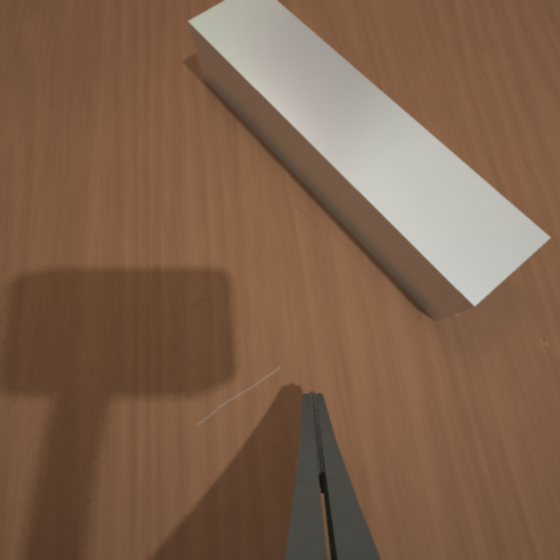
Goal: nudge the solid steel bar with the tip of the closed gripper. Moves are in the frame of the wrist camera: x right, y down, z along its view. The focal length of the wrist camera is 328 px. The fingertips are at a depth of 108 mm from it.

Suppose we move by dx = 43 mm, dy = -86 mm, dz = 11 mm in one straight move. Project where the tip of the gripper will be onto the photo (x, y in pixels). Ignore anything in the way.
[428, 153]

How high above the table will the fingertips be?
29 mm

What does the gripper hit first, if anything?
The solid steel bar
